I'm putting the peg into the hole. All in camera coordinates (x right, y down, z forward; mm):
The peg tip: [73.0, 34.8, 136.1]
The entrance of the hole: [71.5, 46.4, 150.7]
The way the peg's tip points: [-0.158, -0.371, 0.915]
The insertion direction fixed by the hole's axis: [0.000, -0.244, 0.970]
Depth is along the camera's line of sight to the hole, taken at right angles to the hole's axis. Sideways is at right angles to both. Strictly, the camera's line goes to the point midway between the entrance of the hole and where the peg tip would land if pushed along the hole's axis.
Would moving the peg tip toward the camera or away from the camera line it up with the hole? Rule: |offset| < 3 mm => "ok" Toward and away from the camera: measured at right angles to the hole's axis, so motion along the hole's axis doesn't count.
Away

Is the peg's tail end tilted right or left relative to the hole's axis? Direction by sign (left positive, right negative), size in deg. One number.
-1

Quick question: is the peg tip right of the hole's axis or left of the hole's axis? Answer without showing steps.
Right

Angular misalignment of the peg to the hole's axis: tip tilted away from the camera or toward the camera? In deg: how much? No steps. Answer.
Toward, 12°
